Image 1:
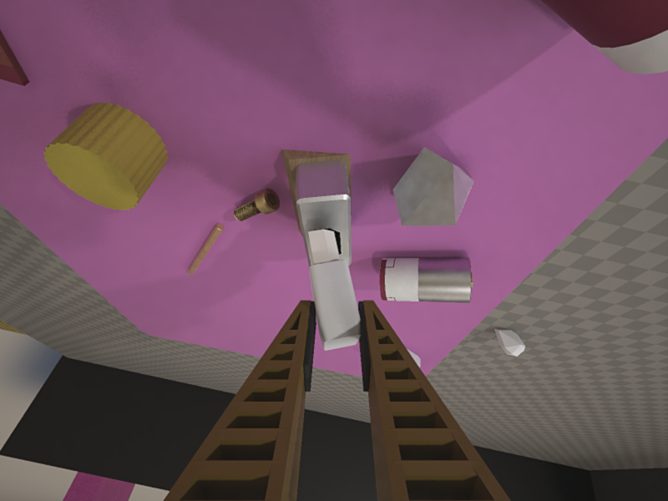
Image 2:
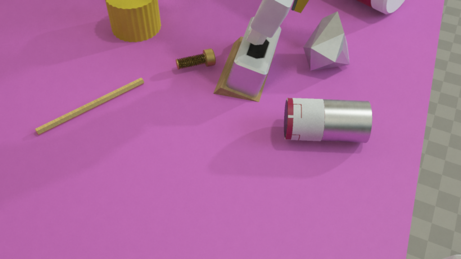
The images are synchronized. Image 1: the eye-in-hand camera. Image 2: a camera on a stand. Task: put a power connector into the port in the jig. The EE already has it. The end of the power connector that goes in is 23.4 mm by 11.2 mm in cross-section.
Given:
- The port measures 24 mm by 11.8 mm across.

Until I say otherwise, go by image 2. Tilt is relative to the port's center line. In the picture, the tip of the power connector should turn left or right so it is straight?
right
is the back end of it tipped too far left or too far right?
right
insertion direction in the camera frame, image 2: [-0.24, 0.59, 0.77]
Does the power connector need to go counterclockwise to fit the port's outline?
Yes
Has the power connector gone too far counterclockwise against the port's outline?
No
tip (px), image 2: [259, 31]
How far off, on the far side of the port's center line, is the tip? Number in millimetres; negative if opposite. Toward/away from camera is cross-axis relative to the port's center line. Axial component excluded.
9.0
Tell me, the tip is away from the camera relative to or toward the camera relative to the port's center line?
away
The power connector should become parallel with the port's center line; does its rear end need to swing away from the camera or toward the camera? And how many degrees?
13° away
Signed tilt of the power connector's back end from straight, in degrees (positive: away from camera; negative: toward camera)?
-13°
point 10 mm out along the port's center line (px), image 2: [263, 35]
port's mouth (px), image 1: [328, 244]
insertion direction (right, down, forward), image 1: [-0.08, -0.81, 0.57]
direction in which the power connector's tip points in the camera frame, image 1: [-0.19, -0.91, 0.37]
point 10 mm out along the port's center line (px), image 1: [330, 261]
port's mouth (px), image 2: [258, 46]
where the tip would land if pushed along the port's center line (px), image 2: [257, 37]
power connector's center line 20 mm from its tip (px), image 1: [329, 281]
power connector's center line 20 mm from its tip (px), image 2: [269, 14]
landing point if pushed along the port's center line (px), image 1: [320, 233]
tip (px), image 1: [321, 241]
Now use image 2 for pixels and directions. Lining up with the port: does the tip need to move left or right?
right
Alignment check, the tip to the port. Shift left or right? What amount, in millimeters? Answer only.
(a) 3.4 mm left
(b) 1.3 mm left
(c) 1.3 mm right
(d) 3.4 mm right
d
